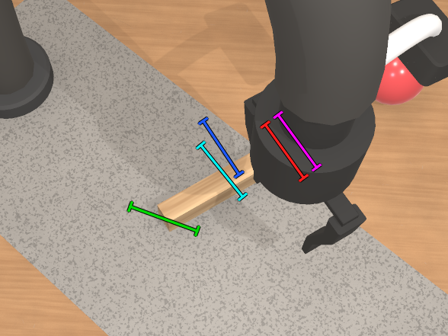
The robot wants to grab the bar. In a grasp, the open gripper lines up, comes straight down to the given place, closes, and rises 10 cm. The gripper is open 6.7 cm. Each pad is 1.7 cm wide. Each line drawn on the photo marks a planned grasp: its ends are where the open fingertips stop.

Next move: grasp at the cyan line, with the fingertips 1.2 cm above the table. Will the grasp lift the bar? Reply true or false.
true
